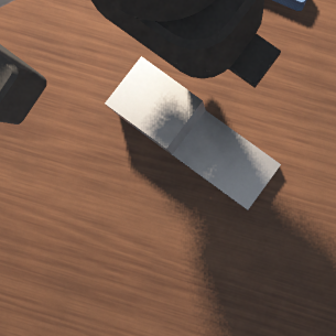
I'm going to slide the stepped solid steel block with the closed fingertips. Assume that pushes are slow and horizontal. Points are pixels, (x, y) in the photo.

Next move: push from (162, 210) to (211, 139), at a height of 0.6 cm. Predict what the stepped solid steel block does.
It slides, and turns counterclockwise by about 30° (seen from above).
